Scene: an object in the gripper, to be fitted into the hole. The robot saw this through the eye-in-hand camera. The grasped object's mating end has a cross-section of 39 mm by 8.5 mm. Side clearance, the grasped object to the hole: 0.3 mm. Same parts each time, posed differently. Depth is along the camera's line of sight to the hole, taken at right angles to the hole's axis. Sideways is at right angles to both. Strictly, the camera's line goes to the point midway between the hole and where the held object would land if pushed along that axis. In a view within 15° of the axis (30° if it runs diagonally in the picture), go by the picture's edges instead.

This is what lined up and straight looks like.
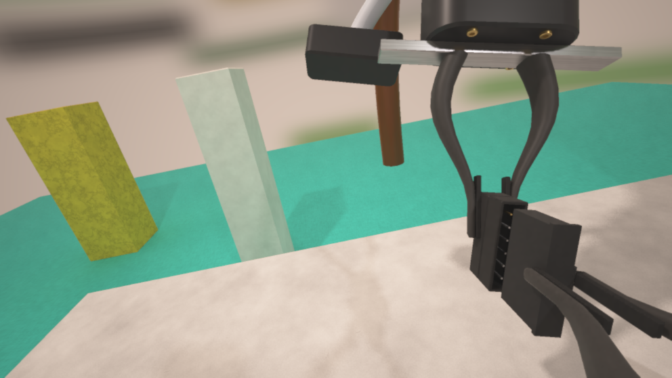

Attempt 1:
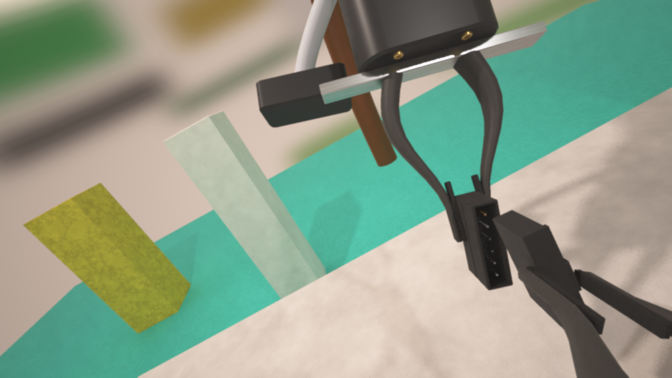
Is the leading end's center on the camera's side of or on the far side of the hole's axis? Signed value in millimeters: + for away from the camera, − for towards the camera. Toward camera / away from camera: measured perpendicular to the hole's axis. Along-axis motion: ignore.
5
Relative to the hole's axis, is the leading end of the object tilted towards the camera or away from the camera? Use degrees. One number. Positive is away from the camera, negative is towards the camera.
2
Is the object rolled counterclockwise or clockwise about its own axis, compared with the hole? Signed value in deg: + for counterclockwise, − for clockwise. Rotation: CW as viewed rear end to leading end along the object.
14
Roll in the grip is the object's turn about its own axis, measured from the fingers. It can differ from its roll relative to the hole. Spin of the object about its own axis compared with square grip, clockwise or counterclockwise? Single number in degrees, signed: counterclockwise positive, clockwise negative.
31
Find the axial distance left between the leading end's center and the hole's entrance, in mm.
11

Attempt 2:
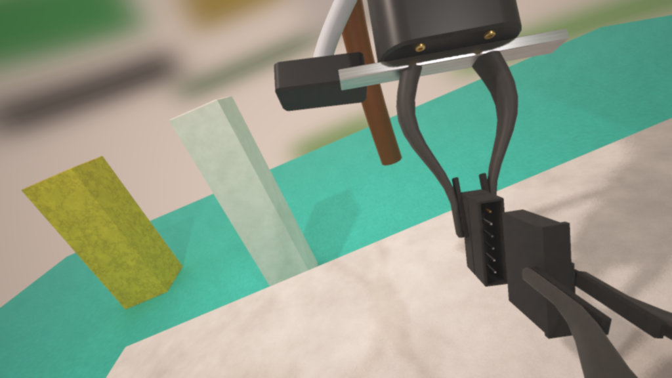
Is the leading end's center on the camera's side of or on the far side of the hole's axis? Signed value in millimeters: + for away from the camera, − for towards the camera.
2
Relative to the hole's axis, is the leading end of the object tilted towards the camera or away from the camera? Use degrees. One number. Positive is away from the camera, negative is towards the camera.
-2
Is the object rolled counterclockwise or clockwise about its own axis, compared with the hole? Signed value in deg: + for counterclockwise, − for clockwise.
0
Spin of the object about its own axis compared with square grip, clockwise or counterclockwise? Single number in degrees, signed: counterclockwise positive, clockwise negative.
11
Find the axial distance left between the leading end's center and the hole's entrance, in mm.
13

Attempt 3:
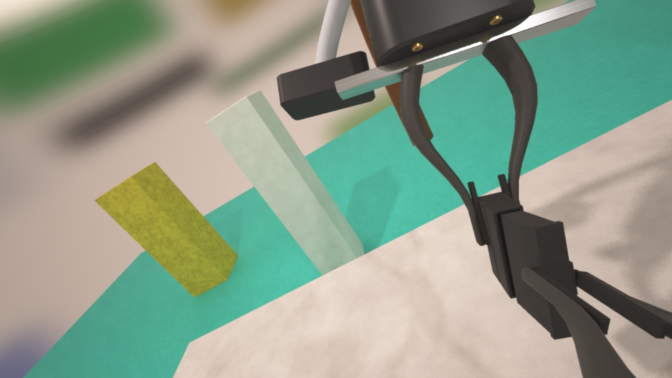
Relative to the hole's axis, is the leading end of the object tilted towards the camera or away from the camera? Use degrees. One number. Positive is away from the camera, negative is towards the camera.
2
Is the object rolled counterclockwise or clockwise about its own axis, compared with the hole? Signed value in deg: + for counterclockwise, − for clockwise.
-3
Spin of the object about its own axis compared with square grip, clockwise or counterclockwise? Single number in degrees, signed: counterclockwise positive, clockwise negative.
16
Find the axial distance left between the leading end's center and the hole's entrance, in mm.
3

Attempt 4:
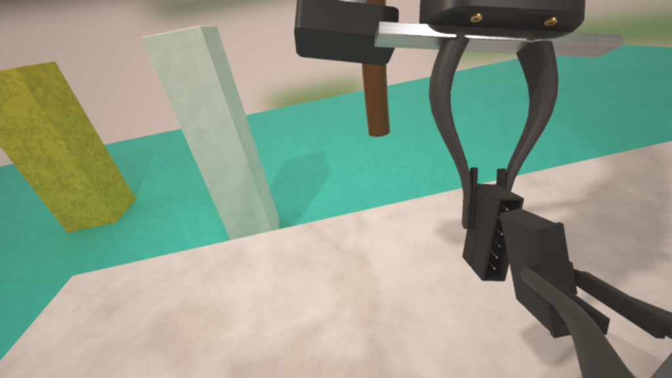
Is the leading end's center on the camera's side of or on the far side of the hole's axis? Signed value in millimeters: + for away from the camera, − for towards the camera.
0
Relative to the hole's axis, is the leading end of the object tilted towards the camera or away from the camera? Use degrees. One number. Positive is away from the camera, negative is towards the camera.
7
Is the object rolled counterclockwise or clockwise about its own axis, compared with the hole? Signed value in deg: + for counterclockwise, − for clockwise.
18
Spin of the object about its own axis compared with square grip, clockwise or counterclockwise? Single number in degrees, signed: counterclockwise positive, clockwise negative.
18
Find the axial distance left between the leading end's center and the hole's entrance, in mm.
12

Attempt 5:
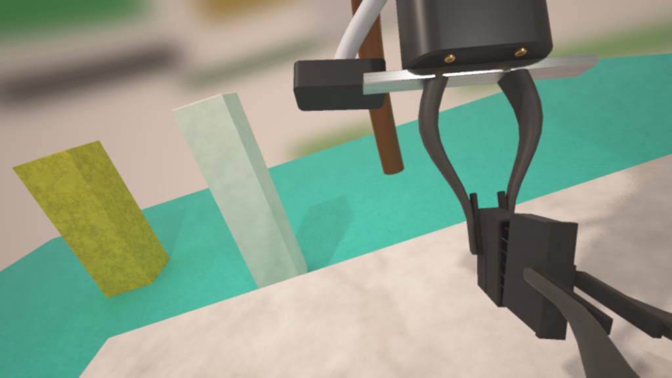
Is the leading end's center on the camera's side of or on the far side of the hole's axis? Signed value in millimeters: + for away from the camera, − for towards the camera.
-6
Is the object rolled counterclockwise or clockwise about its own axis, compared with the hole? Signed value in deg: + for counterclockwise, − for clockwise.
-7
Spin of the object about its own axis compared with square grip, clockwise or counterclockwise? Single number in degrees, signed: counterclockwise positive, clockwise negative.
0
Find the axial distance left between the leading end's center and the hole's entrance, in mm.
9
